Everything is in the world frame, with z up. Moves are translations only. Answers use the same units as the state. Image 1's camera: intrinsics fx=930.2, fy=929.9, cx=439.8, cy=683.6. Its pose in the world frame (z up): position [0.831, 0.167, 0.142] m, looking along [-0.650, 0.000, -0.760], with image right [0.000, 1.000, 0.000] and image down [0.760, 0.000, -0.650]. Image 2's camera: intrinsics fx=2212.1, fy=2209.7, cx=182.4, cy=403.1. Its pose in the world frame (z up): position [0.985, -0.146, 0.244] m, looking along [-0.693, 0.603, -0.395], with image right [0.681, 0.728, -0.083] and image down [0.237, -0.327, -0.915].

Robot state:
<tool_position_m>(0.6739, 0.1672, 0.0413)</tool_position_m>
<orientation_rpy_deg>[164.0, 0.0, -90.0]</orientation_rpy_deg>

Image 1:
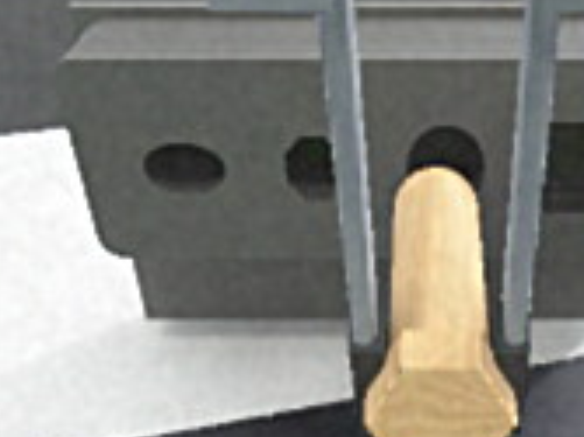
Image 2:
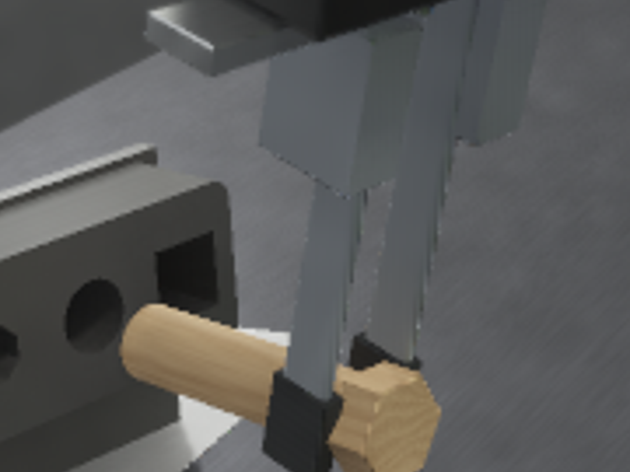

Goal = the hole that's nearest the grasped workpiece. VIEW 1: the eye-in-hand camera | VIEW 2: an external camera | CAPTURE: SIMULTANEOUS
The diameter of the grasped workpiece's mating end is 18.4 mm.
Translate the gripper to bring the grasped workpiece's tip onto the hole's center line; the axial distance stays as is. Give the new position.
(0.6739, 0.1695, 0.0418)
